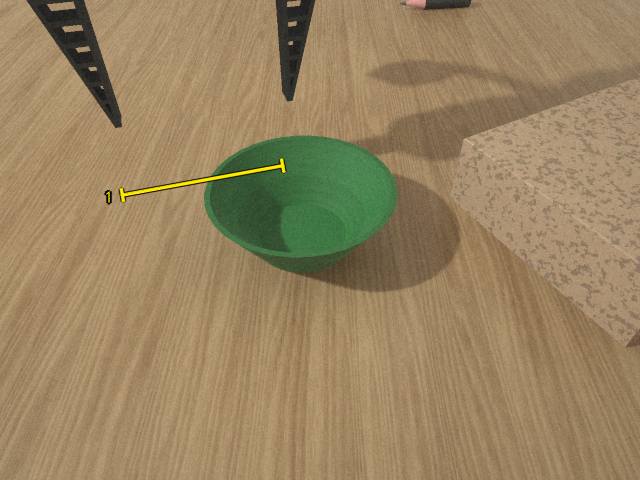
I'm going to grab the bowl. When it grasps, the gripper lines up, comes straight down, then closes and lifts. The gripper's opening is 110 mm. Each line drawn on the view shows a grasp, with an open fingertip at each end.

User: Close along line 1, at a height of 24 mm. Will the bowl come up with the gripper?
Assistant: No.
